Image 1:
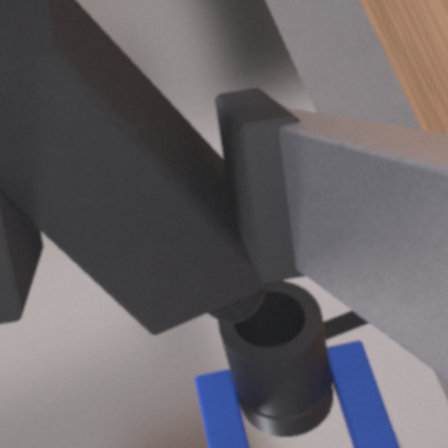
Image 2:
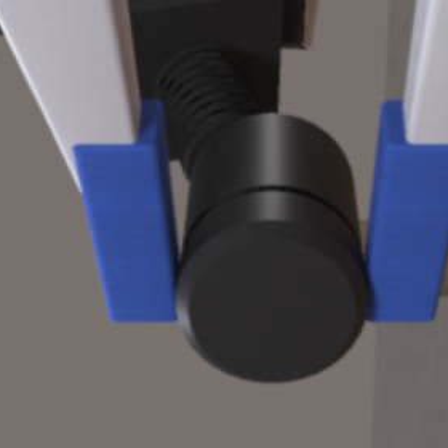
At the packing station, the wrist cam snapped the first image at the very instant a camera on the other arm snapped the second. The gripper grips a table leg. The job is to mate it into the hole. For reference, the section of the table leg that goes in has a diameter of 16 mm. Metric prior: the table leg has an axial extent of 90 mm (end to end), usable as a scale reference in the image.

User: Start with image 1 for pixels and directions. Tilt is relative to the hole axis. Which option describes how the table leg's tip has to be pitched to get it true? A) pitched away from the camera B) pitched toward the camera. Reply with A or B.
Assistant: B

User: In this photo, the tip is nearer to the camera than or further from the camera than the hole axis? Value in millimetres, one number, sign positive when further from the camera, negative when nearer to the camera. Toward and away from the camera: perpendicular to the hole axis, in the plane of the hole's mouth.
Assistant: 0.0

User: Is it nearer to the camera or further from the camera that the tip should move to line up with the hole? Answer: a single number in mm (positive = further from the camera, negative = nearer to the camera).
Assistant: 0.0
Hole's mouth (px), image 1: (269, 318)
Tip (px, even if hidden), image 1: (235, 292)
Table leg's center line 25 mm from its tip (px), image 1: (186, 242)
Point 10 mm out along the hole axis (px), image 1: (263, 289)
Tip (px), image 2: (232, 160)
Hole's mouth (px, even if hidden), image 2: (271, 193)
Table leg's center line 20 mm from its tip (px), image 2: (199, 86)
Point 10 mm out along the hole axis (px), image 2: (271, 162)
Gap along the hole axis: 11.1 mm
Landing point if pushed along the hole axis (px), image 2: (230, 194)
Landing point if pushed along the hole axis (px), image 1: (243, 323)
